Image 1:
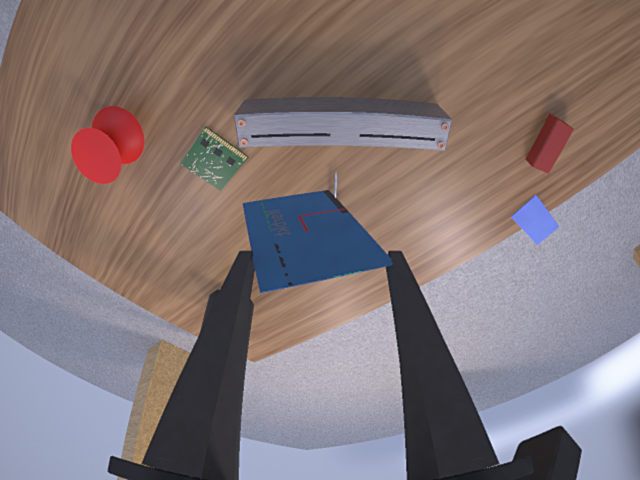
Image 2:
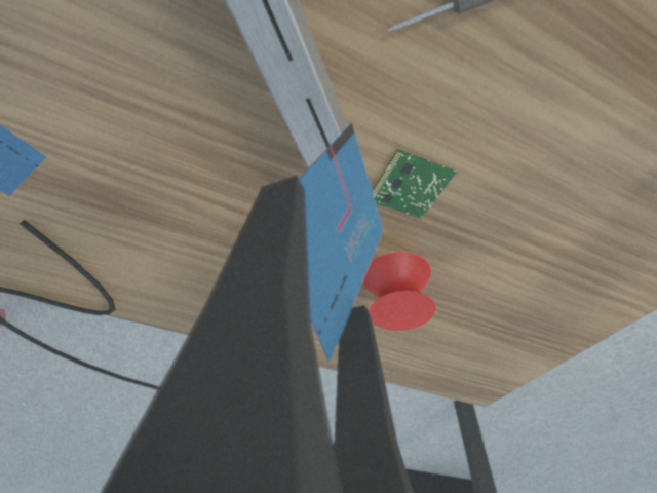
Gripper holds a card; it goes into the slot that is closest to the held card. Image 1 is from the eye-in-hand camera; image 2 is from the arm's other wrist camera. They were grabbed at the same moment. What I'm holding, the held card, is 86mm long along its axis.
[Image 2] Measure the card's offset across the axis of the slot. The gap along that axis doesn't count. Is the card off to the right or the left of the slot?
It's off to the right.

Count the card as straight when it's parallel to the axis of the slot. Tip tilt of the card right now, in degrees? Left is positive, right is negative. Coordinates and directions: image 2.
-17°

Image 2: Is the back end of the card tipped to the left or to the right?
left

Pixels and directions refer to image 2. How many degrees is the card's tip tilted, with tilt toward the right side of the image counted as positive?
17°

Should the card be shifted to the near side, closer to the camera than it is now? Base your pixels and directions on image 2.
No

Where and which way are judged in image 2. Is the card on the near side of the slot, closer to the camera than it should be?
Yes

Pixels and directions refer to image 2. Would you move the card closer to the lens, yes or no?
No

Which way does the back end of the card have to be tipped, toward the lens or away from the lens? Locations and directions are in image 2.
Away from the lens

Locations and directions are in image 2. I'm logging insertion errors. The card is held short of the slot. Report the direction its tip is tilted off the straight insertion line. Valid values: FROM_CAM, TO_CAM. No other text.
FROM_CAM
